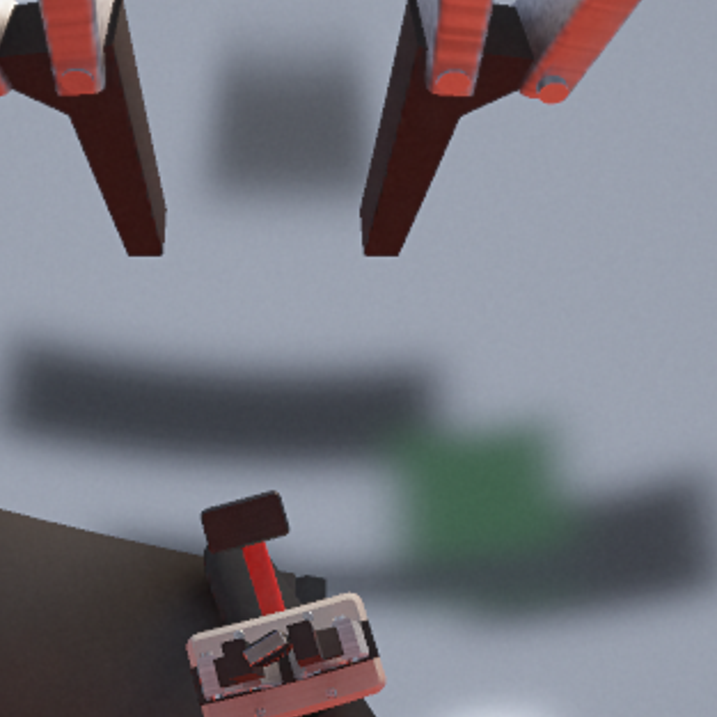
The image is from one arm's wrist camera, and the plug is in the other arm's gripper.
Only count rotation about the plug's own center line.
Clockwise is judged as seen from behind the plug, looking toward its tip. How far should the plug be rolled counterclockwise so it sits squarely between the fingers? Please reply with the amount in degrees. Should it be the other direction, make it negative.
+17

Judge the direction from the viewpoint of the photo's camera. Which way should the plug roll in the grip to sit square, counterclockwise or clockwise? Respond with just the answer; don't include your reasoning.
Clockwise
